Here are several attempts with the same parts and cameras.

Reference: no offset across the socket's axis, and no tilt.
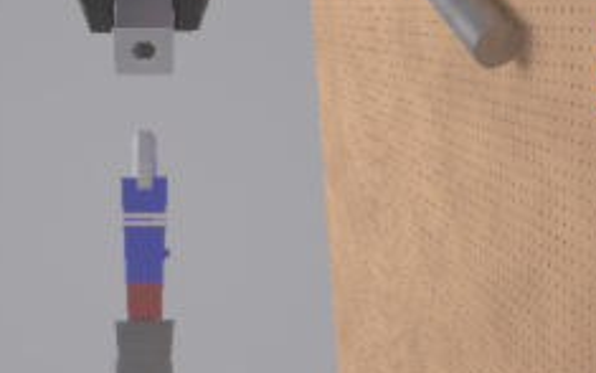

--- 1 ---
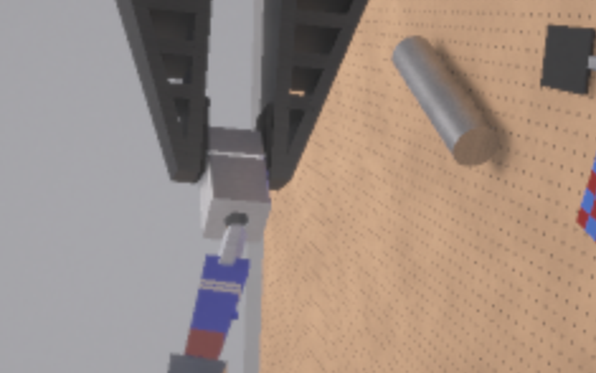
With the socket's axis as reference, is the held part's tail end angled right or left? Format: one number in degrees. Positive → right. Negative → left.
-10
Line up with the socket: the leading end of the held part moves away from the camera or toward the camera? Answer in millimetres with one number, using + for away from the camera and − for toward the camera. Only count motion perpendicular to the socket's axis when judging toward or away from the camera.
1.9
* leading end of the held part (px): [236, 232]
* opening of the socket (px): [236, 221]
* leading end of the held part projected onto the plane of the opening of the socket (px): [234, 215]

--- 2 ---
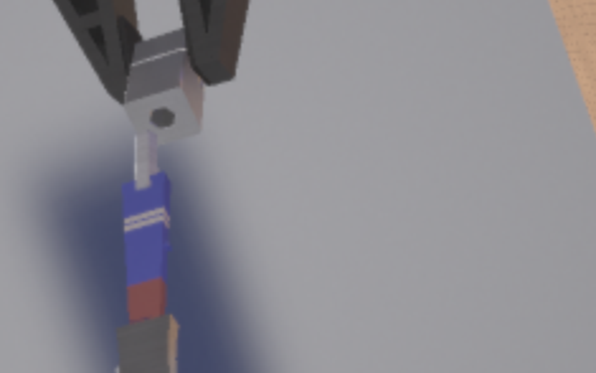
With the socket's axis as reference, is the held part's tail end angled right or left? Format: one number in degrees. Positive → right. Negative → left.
6
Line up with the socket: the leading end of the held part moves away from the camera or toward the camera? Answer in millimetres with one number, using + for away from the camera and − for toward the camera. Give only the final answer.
2.3
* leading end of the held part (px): [146, 138]
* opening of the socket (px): [162, 118]
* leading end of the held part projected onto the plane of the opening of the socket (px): [150, 107]

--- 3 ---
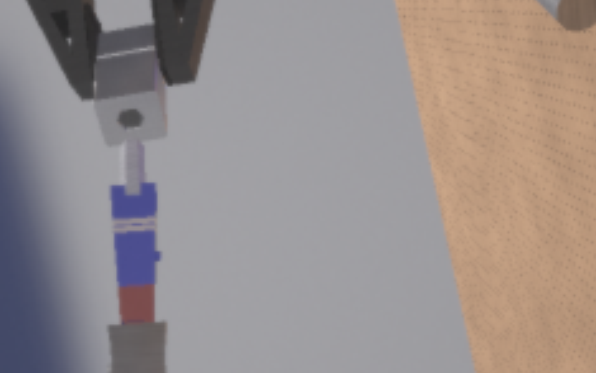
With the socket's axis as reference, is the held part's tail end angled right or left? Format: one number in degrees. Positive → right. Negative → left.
2
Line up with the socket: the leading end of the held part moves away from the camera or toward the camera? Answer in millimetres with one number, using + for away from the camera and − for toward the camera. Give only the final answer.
-1.1
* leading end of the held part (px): [132, 146]
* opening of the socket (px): [130, 119]
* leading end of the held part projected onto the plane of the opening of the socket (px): [132, 124]

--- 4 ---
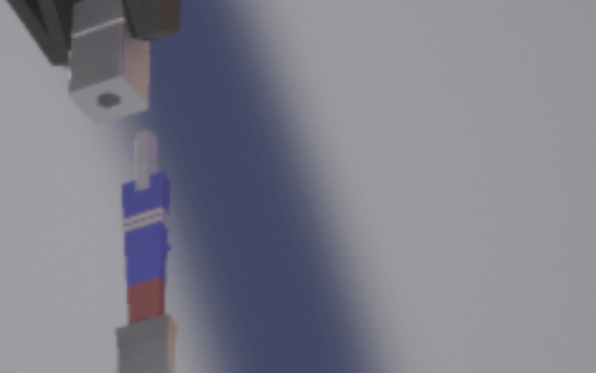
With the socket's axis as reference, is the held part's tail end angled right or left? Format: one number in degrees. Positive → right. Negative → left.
0
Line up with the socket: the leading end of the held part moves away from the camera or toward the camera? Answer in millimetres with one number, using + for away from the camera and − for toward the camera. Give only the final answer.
3.7
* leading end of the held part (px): [145, 138]
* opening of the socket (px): [108, 101]
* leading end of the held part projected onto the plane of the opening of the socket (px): [145, 90]

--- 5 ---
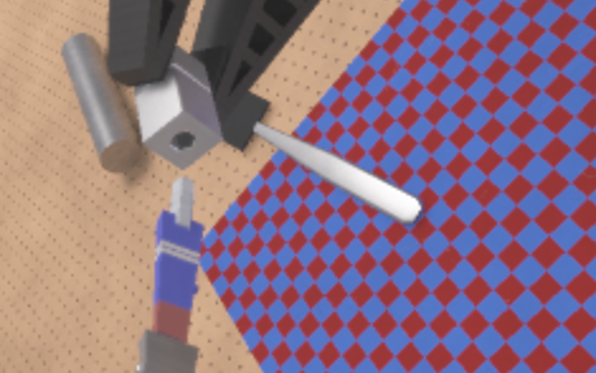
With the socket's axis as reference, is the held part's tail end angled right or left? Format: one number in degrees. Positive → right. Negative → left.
-9
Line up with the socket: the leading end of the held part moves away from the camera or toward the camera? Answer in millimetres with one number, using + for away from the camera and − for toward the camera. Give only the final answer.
-1.3
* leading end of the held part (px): [183, 185]
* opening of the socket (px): [183, 141]
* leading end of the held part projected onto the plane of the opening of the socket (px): [176, 147]
